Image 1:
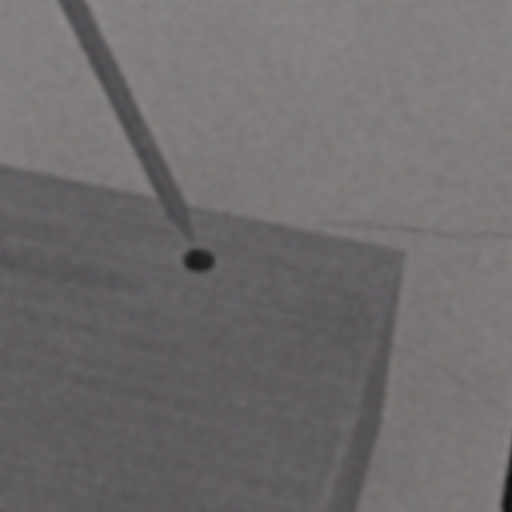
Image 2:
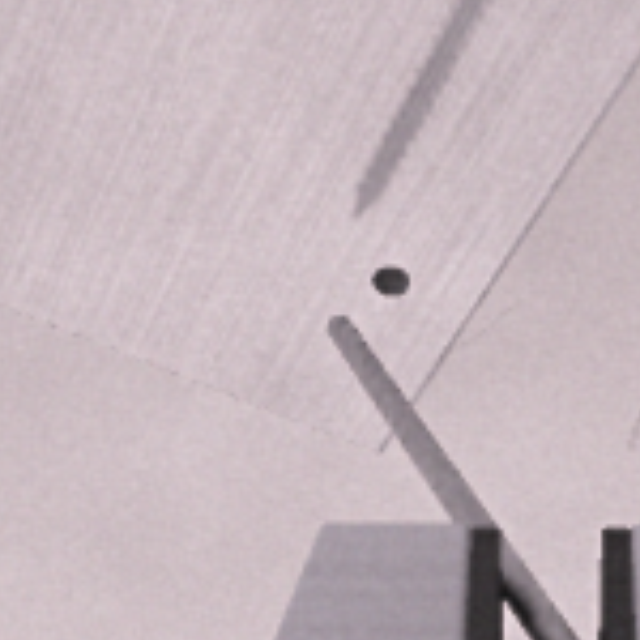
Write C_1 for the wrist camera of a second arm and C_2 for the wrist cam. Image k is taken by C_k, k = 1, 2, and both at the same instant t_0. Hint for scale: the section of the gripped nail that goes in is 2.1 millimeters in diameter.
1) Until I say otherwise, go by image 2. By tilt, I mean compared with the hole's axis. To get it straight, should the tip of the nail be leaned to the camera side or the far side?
Lean it 24° to the camera side.

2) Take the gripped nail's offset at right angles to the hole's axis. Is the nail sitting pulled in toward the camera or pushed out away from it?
Pulled in toward the camera, 1.1 mm.

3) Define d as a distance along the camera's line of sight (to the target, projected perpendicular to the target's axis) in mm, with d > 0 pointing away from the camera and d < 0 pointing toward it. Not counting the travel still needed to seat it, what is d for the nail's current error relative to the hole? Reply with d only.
-1.1

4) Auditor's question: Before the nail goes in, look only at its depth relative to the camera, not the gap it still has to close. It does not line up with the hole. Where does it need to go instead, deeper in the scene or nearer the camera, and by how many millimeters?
Deeper in the scene, 1.1 mm

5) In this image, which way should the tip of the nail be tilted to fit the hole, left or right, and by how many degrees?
Right, 14 degrees

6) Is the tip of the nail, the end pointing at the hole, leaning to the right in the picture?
No

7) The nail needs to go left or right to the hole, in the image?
Right

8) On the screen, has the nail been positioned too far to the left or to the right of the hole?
It has been positioned too far to the left.

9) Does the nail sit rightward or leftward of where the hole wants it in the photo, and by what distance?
Leftward, 4.4 mm
